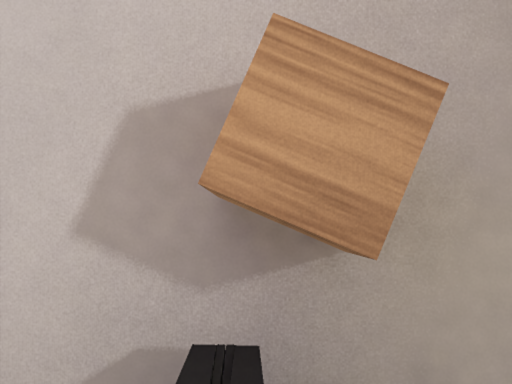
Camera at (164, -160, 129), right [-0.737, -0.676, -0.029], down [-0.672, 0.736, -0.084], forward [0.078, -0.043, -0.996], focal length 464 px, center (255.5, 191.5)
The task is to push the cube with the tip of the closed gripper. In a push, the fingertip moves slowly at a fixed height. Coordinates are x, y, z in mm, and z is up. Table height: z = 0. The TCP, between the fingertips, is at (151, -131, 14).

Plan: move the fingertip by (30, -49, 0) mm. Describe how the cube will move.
It slides, and turns clockwise by about 25° (seen from above).

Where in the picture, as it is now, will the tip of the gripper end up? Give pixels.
(270, 128)

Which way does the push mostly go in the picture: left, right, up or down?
up

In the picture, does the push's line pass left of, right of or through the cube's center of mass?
Left of it

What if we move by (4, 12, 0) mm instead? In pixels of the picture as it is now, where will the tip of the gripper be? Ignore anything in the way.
(181, 381)
